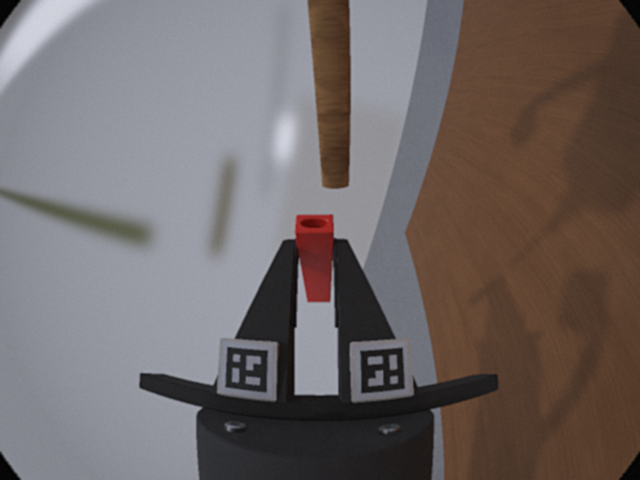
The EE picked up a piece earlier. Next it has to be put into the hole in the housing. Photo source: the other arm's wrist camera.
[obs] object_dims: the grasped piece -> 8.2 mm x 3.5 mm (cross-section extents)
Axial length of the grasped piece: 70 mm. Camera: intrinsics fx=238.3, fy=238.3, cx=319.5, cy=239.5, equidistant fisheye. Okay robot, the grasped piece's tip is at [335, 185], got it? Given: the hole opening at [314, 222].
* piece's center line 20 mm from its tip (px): [334, 126]
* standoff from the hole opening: 11.3 mm
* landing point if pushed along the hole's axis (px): [334, 211]
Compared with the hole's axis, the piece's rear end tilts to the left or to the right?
left
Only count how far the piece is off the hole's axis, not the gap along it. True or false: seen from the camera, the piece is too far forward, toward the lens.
False
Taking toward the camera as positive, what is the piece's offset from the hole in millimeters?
-5.0 mm
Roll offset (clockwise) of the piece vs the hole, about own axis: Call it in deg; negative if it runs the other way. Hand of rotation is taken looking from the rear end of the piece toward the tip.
+2
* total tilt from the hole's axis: 2°
